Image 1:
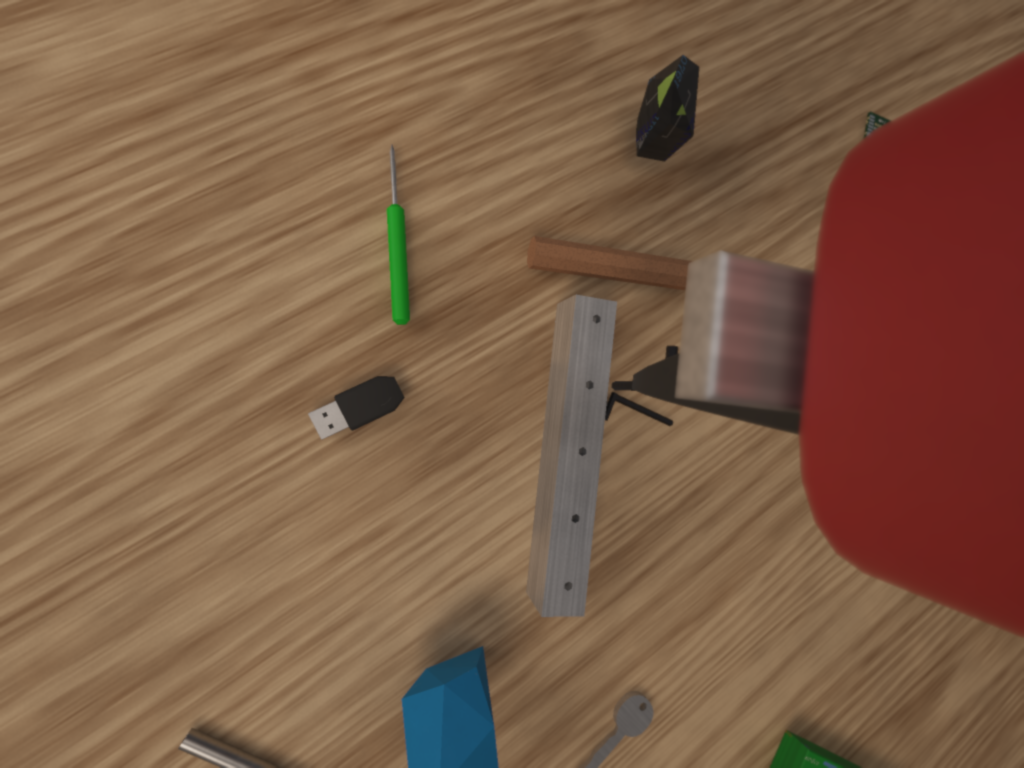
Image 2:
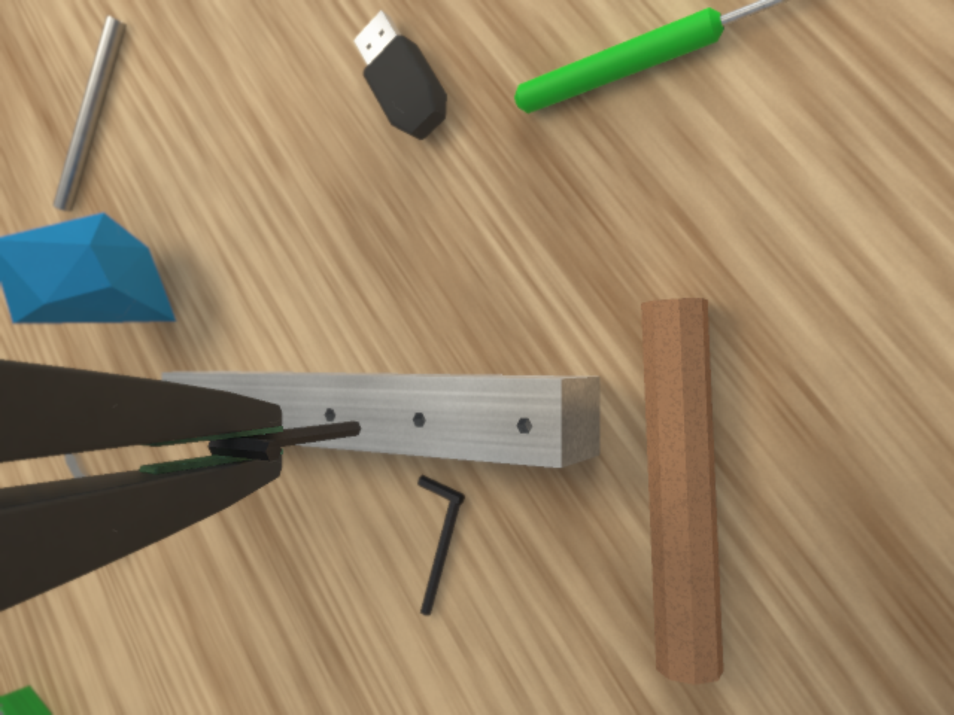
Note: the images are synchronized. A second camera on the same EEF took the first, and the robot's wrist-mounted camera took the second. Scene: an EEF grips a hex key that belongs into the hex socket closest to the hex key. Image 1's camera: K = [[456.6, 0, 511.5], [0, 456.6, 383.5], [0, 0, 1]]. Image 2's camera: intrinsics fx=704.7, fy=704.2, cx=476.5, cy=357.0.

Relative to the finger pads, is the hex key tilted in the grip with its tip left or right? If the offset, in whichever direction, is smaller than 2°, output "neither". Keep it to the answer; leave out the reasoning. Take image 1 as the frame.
neither

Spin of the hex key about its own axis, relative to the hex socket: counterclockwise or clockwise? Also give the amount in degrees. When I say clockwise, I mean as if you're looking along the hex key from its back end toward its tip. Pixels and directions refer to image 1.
Hard to tell from this view: somewhere between 13° clockwise and 16° counterclockwise. A closer look or another angle would help.

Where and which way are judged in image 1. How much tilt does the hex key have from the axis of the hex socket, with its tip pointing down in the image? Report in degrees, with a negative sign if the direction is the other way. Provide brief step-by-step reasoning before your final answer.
Tip at [614, 385]
10 mm back along its center line: [627, 385]
If it were straight, that would be at [627, 385]
The difference has a component of 0.0 px up in the image
At about 2.77 px/mm, that's 0.0 / 2.77 = 0.0 mm
Its back end leans asin(0.0 / 10) = 0° that way
Final answer: 0

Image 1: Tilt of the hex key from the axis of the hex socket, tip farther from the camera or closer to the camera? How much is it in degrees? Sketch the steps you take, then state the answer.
If it were straight, the hex key would be seen about 27° from end-on
It's seen about 27° from end-on
Its back end leans 27 - 27 = 0°
Final answer: 0°
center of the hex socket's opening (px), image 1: [589, 385]
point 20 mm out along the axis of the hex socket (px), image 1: [610, 385]
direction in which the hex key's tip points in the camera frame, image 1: [-0.25, 0.00, 0.97]
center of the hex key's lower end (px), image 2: [355, 428]
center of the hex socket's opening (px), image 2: [419, 420]
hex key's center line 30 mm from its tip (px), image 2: [246, 442]
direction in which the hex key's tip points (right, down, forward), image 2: [0.51, 0.00, 0.86]
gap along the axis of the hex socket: 23.4 mm
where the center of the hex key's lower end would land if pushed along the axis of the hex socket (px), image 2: [418, 419]
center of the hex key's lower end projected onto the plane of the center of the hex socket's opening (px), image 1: [589, 385]
